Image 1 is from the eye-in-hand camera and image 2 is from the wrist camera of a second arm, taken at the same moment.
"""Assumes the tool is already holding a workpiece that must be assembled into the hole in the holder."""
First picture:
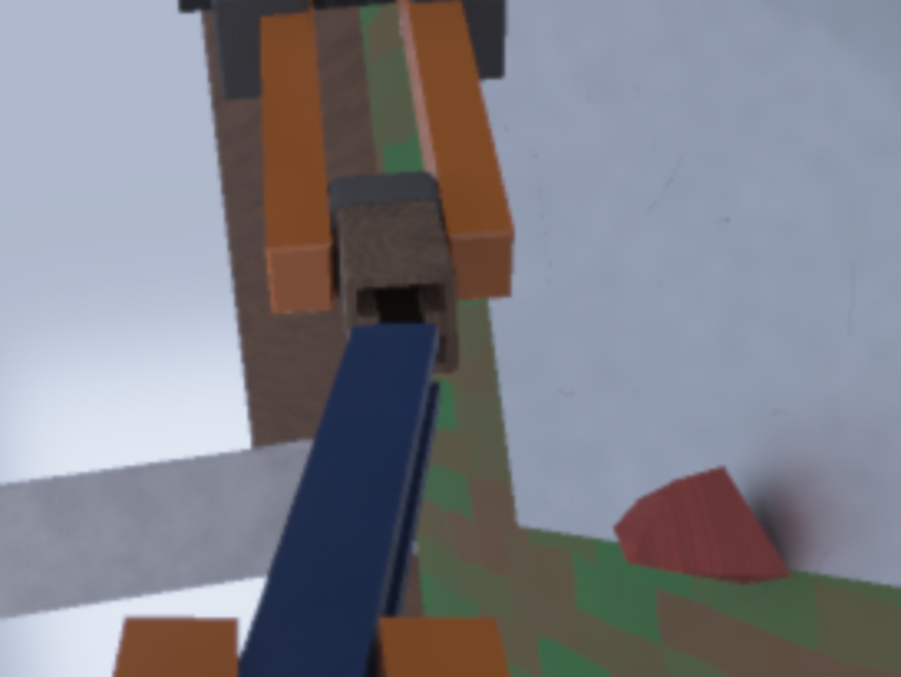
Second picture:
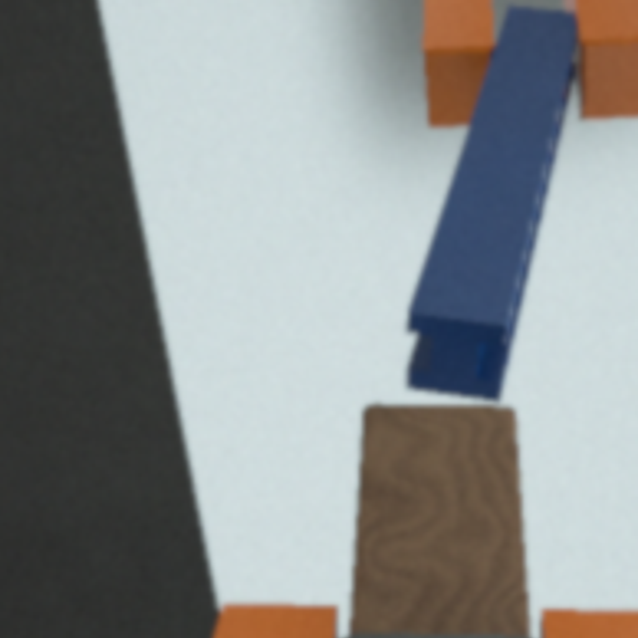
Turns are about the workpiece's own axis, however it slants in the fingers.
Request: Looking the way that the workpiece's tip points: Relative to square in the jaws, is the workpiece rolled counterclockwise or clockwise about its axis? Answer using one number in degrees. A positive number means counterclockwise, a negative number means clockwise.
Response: 5.1
